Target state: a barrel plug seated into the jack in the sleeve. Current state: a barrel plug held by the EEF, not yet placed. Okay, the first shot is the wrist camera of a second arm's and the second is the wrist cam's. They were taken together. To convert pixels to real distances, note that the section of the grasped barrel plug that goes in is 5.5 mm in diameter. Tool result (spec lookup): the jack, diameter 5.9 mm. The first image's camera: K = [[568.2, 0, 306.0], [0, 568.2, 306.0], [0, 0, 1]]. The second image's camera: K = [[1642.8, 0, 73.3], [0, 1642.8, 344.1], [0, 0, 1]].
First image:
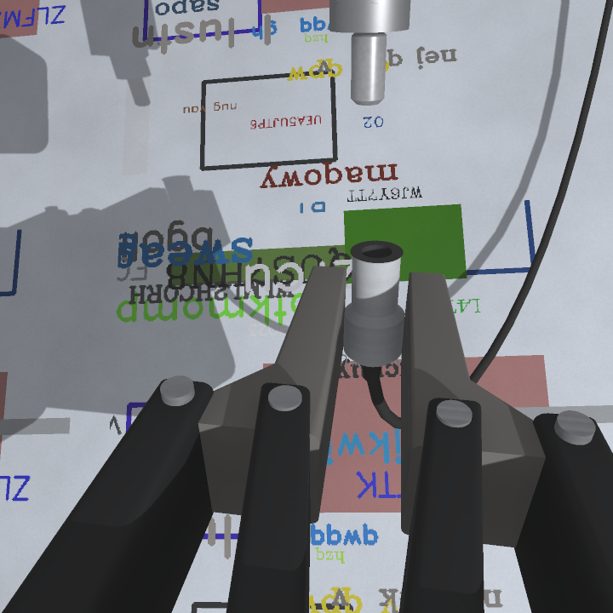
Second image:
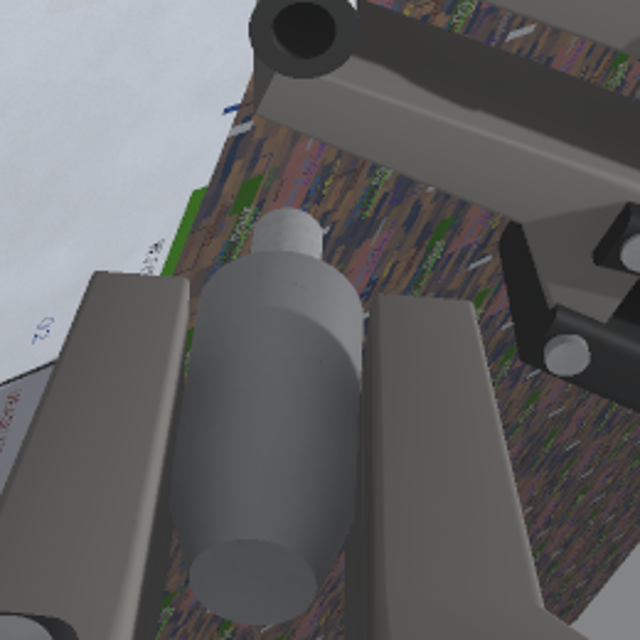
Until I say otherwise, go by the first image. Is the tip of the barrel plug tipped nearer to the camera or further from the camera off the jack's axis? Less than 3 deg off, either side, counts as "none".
none
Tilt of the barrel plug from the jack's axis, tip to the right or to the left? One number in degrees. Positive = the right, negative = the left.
0
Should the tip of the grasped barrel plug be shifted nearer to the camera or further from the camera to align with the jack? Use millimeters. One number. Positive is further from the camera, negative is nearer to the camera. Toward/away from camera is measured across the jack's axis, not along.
1.0
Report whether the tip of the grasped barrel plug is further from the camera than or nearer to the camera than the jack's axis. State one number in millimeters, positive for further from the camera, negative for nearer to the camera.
-1.0
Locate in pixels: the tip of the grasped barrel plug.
(367, 103)
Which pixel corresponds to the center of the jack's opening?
(376, 251)
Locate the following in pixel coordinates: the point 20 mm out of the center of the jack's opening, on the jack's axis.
(380, 146)
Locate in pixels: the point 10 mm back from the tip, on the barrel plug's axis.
(369, 36)
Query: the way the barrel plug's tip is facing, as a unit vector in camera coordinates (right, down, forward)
[0.03, 0.87, 0.50]
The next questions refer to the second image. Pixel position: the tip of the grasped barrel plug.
(288, 230)
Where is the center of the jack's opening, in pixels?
(303, 30)
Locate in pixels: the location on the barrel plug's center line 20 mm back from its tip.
(271, 396)
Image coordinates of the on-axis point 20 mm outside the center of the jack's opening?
(293, 151)
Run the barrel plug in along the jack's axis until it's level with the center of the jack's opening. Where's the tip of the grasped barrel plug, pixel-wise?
(303, 56)
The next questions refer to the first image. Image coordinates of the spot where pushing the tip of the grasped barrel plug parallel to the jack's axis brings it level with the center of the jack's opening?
(363, 253)
